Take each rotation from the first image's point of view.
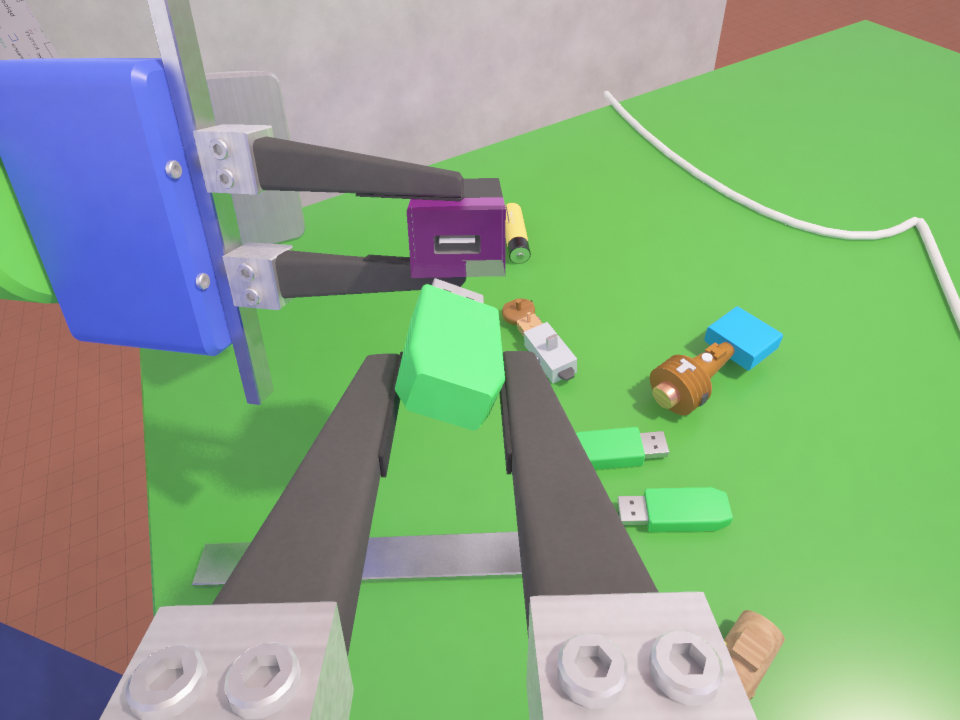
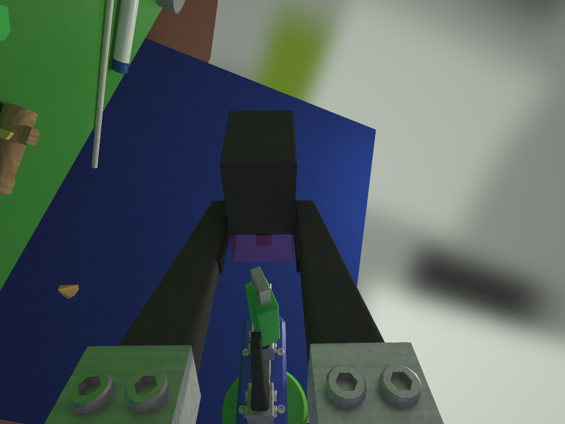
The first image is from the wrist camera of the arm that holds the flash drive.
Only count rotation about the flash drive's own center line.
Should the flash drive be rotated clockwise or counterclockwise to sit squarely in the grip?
Counterclockwise
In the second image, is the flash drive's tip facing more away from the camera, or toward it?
Toward
